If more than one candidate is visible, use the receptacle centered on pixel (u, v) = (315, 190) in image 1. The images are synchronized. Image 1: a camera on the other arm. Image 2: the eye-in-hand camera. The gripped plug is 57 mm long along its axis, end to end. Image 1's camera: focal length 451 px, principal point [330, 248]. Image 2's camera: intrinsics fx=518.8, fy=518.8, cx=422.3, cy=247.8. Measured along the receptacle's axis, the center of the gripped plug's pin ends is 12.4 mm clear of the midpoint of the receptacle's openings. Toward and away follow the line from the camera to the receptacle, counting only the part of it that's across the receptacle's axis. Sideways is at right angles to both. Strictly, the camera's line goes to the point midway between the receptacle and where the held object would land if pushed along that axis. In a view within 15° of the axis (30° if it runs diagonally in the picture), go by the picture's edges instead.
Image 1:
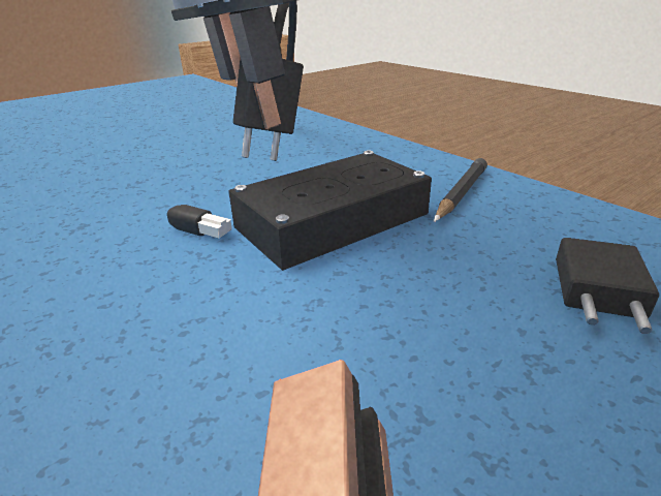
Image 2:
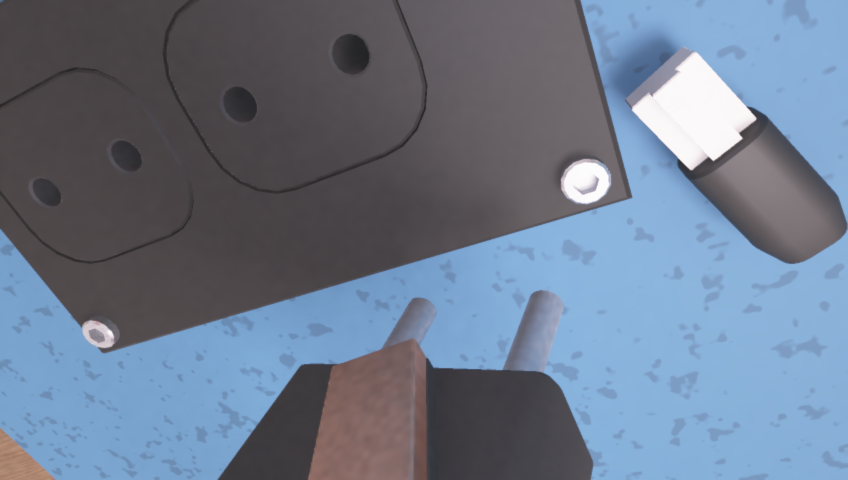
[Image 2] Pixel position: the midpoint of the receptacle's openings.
[292, 81]
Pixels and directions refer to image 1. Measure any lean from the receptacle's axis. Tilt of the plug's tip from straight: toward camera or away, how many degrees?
Toward, 14°
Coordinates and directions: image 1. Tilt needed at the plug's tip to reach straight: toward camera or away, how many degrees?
Away, 14°
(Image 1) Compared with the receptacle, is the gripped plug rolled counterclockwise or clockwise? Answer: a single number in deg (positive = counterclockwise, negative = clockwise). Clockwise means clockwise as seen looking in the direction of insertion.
0
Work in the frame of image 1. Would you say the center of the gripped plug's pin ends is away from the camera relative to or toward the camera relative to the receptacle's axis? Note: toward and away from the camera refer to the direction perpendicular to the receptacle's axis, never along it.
away
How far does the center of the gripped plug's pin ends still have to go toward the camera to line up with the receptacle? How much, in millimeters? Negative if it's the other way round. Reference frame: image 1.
23.5
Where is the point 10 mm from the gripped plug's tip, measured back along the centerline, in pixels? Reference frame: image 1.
[261, 142]
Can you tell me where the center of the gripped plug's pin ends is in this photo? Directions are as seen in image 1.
[259, 159]
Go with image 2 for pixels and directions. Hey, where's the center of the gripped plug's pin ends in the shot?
[481, 303]
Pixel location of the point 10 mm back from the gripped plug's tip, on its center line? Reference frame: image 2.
[455, 358]
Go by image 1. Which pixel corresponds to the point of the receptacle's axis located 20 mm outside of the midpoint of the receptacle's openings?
[314, 157]
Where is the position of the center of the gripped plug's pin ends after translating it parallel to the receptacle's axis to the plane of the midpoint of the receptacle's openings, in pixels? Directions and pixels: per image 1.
[261, 178]
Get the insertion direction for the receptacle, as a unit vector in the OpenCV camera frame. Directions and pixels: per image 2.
[0.16, -0.47, 0.87]
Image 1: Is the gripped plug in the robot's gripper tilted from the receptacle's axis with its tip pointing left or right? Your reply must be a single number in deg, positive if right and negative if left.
-13
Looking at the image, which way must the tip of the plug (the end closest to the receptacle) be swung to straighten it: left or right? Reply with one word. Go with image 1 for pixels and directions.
right
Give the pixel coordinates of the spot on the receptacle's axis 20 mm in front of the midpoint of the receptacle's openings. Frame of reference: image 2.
[222, 116]
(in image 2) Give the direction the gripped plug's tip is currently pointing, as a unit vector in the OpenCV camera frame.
[0.39, -0.61, 0.69]
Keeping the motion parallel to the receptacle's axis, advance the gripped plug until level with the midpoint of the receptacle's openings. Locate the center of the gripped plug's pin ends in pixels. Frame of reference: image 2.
[485, 259]
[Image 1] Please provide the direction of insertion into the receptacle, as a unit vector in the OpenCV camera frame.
[0.02, 0.85, 0.52]
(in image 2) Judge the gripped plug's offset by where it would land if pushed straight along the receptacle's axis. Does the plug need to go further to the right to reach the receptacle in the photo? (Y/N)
N
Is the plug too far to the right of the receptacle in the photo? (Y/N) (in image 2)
Y
